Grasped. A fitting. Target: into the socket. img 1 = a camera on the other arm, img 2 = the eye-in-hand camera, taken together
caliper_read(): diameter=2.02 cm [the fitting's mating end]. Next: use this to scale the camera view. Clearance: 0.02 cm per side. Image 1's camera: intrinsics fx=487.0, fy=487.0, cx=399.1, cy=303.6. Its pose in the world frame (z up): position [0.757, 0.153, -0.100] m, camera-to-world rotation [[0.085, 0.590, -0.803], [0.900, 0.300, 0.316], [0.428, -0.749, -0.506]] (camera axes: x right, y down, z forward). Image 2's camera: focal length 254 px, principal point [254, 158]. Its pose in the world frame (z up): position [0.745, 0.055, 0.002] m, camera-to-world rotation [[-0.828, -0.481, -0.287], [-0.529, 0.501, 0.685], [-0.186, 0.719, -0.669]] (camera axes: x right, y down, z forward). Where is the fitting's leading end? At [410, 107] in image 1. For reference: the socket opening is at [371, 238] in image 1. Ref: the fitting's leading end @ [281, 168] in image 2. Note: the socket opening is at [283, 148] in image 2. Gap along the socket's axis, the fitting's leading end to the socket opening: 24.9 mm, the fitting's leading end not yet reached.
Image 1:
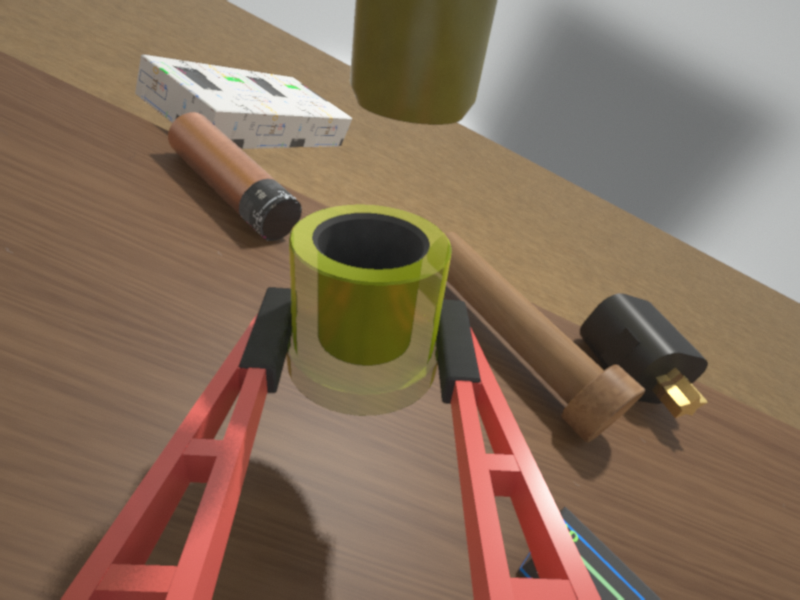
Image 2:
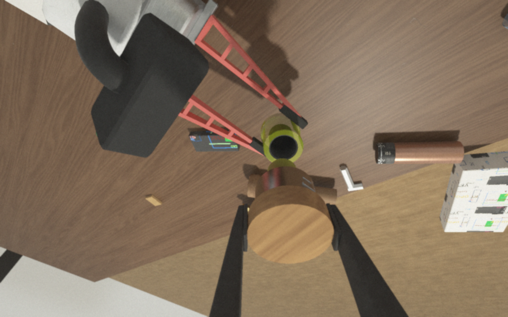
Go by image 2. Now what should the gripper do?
Move the fitting 4 mm right and 2 mm to the near side. Then push it straight in.

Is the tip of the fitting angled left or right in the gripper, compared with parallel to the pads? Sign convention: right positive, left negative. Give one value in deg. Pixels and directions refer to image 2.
1.7

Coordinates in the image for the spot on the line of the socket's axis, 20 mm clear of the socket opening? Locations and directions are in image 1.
[379, 133]

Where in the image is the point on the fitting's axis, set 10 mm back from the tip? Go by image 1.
[420, 38]

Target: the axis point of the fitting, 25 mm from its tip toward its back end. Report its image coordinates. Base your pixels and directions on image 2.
[284, 191]

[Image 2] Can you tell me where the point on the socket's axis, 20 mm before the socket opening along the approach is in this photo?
[286, 161]

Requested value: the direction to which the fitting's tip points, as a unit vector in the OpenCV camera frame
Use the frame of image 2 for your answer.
[0.02, -0.53, 0.85]

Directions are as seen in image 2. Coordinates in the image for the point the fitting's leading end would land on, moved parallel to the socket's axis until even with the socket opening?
[278, 151]

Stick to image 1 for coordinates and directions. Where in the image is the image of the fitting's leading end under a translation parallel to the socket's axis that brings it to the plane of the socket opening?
[396, 242]

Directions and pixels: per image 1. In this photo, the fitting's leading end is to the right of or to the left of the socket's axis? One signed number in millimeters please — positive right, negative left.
5

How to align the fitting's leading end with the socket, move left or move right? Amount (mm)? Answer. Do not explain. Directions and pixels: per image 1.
5 mm left
